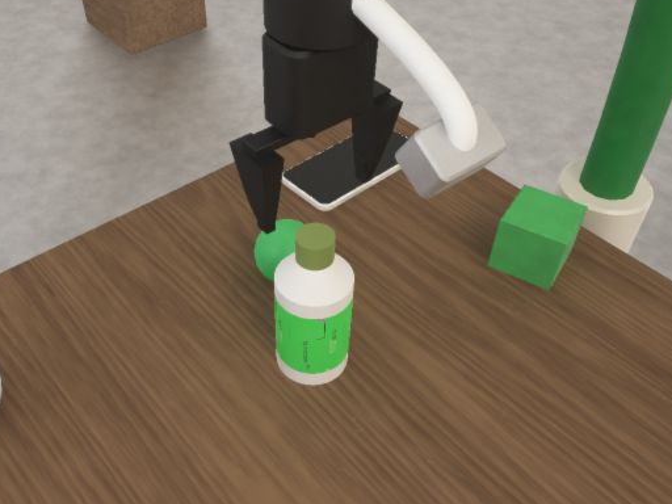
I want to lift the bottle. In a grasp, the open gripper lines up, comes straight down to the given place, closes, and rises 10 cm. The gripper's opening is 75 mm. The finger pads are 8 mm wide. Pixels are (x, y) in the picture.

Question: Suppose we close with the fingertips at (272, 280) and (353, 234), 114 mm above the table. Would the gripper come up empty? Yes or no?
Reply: No
